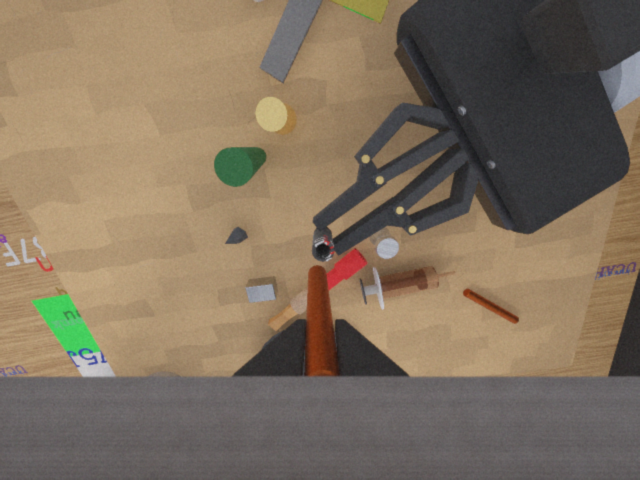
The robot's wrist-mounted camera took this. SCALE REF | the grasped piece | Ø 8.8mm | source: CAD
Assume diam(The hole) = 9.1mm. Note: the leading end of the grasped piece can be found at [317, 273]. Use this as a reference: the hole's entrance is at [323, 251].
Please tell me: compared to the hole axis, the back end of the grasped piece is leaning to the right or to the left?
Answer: right

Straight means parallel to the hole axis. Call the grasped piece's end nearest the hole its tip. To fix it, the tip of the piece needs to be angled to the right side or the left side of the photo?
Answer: It needs to be angled to the right side.

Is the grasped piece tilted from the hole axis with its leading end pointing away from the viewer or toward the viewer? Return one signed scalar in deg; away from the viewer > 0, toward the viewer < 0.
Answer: 1.3

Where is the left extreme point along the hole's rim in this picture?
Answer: [315, 251]

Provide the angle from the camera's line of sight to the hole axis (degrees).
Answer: 18.9

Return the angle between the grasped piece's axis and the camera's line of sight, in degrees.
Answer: 22.2

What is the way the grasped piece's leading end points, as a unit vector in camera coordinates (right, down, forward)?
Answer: [-0.03, -0.27, 0.96]

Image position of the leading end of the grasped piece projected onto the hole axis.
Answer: [323, 270]

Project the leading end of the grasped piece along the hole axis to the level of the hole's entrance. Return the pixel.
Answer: [317, 253]

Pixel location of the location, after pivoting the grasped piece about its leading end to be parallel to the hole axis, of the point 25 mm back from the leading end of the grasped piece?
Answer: [316, 298]

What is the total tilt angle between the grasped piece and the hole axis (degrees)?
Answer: 2.2
